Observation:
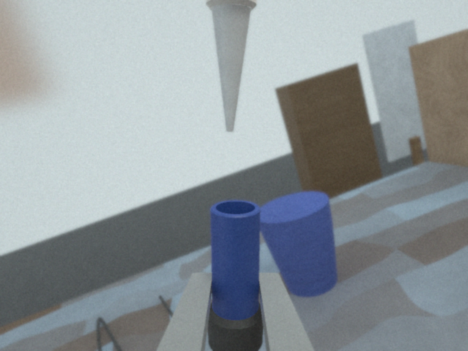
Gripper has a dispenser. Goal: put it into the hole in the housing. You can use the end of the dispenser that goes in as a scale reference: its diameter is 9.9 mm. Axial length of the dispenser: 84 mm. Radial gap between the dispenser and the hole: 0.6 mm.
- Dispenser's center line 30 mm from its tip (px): [231, 10]
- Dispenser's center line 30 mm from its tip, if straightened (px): [229, 10]
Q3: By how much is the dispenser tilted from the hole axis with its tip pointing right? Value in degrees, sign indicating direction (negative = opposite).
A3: -0.8
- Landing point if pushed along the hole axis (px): [230, 205]
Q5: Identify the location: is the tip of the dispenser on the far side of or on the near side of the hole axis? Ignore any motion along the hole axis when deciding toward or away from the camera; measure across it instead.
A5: Far side
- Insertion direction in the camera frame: [0.00, 0.97, 0.25]
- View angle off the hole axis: 70.9°
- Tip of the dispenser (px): [229, 131]
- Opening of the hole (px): [235, 207]
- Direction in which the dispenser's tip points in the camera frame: [-0.01, 0.97, 0.24]
